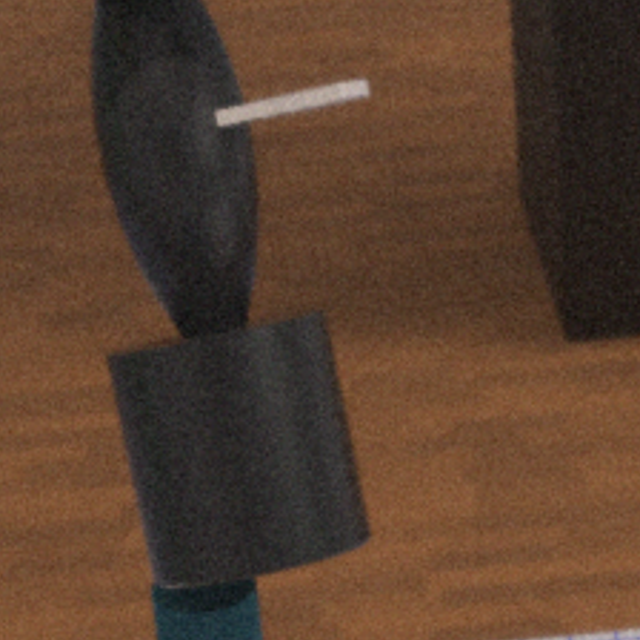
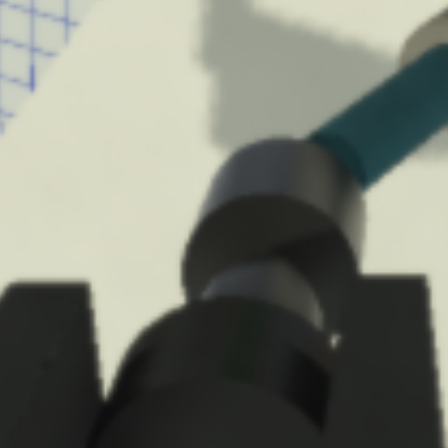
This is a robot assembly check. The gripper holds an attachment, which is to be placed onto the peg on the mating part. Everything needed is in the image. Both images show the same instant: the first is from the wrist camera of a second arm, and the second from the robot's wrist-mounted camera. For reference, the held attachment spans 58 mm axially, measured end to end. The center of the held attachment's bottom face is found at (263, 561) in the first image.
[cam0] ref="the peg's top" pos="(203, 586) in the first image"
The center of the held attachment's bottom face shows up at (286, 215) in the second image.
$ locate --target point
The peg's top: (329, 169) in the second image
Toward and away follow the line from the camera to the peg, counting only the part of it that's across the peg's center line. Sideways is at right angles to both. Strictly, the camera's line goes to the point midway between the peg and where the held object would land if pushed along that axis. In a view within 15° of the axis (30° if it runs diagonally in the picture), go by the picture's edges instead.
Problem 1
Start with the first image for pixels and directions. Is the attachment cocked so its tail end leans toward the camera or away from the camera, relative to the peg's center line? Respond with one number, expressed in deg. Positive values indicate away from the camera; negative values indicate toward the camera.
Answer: 22
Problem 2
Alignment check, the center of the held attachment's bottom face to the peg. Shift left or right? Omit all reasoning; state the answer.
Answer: left
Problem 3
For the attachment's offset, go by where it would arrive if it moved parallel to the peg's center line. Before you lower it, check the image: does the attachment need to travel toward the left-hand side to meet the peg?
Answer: Yes
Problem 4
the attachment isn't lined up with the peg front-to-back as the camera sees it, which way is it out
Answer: forward, toward the camera
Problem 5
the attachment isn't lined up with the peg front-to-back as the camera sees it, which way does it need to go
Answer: back, away from the camera
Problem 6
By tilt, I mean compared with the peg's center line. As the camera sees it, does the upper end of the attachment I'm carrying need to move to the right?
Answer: Yes
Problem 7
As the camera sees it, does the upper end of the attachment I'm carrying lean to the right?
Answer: No
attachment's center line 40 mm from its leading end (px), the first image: (150, 23)
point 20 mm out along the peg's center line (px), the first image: (175, 346)
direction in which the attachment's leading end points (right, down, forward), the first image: [0.20, 0.97, 0.13]
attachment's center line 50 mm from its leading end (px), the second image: (229, 438)
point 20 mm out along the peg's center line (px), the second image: (233, 243)
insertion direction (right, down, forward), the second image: [0.36, -0.44, 0.82]
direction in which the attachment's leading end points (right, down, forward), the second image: [-0.03, -0.43, 0.90]
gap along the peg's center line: 3 mm
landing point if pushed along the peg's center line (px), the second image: (300, 204)
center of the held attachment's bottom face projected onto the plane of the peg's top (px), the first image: (267, 598)
